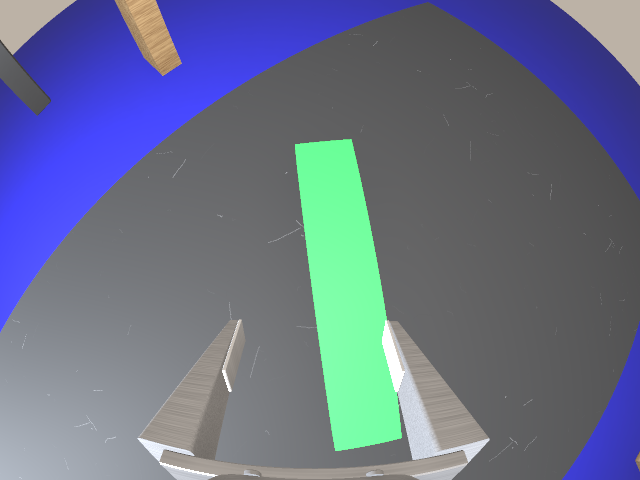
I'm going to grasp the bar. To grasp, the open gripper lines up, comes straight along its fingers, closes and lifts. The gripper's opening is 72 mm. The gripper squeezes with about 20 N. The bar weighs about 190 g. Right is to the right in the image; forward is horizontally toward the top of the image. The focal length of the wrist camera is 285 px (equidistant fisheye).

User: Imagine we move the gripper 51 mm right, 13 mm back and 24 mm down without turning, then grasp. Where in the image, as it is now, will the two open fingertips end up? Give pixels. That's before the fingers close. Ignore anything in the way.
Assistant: (339, 351) and (450, 343)

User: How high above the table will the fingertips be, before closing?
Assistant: 15 mm

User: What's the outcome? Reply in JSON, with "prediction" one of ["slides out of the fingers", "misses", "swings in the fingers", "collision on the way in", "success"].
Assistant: {"prediction": "collision on the way in"}
